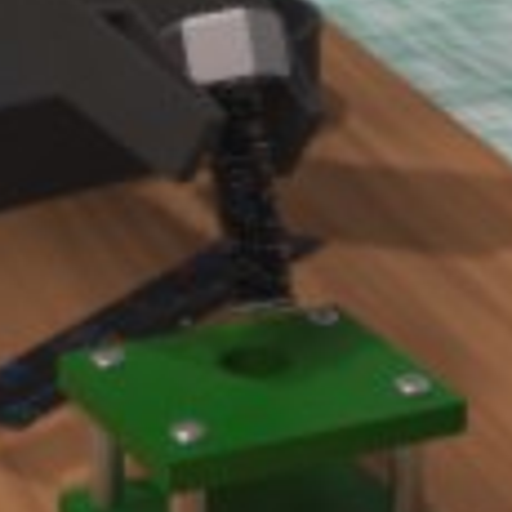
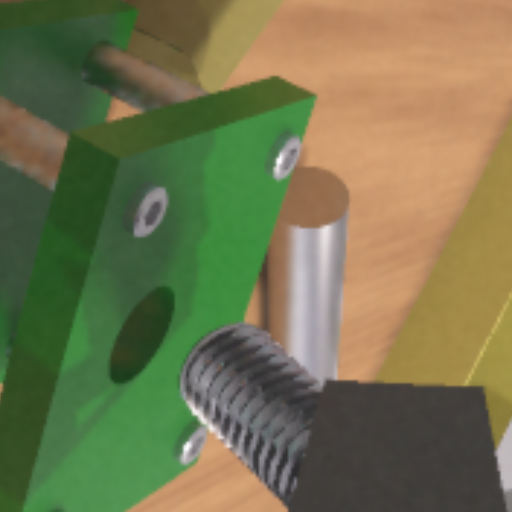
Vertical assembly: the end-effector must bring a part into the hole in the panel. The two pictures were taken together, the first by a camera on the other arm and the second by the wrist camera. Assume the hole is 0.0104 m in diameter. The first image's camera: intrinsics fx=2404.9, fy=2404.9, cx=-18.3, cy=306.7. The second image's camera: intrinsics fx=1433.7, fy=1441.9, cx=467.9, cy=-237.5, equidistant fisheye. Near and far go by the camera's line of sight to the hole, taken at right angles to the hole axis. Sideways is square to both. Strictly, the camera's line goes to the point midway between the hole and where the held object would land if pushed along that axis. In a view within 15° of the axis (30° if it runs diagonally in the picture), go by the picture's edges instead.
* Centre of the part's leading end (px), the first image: x=264, y=309
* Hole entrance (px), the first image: x=254, y=362
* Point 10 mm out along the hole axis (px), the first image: x=256, y=298
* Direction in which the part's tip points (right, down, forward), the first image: [0.16, 0.99, -0.07]
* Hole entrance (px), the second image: x=142, y=335
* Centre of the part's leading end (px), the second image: x=224, y=366
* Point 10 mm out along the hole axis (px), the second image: x=234, y=386
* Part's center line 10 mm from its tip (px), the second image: x=284, y=425
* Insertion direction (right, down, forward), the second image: [-0.89, -0.32, 0.33]
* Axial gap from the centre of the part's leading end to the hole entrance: 8.3 mm
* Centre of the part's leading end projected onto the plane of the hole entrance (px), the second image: x=148, y=324
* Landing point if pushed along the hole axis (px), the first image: x=263, y=361

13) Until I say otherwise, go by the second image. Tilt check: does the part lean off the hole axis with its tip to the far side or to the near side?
Far side

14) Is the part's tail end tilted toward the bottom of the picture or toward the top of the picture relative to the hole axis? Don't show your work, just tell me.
Down

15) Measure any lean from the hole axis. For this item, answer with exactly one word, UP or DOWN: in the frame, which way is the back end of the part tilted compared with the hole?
DOWN

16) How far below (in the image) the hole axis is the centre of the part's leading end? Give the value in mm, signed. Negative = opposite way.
-1.2

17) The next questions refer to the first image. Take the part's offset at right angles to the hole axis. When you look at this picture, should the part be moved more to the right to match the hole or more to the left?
left
